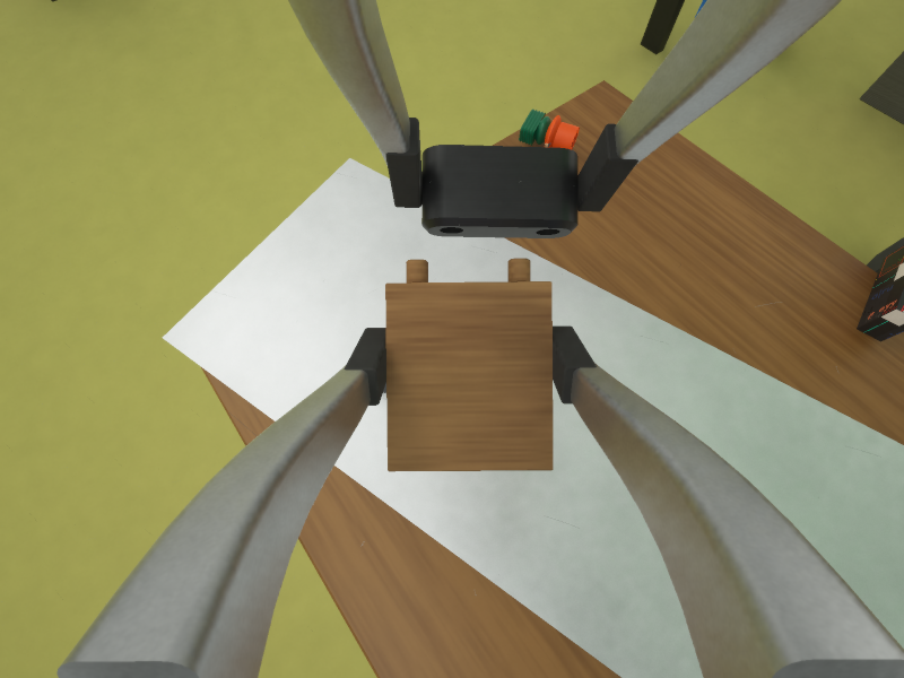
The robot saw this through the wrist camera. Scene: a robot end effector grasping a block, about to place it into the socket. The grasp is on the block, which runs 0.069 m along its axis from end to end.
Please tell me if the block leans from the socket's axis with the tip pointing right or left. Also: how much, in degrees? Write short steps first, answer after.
Tip at (468, 260)
50 mm back along its center line: (469, 407)
If it were straight, that would be at (467, 408)
The difference has a component of 1.8 px right
At about 2.96 px/mm, that's 1.8 / 2.96 = 0.6 mm
Its tail end leans asin(0.6 / 50) = 1° that way, so its tip points left
Answer: Left, 1°
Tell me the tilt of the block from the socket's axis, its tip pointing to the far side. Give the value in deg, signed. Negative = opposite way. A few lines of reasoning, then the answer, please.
If it were straight, the block would be seen about 79° from end-on
It's seen about 80° from end-on
Its tail end leans 80 - 79 = 1° to the far side, so its tip points to the near side
Answer: -1
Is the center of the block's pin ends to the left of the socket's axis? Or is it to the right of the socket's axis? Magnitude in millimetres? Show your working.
Tip at (468, 260), socket at (500, 231)
Gap along the axis ≈ 11.7 mm
Pushed straight in, it lands at (468, 225)
Its miss has a component of 31.9 px left
Scale that way ≈ 2.89 px/mm
Offset = 31.9 / 2.89 = 11.0 mm
Answer: Left, 11.0 mm
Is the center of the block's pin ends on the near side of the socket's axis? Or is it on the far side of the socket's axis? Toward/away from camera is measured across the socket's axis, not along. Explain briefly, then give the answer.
Tip at (468, 260), socket at (500, 231)
Gap along the axis ≈ 11.7 mm
Pushed straight in, it lands at (468, 225)
Its miss has a component of 6.0 px to the near side
Scale that way ≈ 0.77 px/mm
Offset = 6.0 / 0.77 = 7.8 mm
Answer: Near side
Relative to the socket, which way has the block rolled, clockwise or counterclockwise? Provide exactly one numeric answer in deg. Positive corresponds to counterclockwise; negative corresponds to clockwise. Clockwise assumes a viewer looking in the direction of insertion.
4
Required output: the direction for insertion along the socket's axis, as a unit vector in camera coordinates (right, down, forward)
[0.00, -1.00, 0.01]
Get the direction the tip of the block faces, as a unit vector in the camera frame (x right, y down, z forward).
[-0.01, -1.00, -0.01]
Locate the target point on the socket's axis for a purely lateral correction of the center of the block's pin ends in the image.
(499, 264)
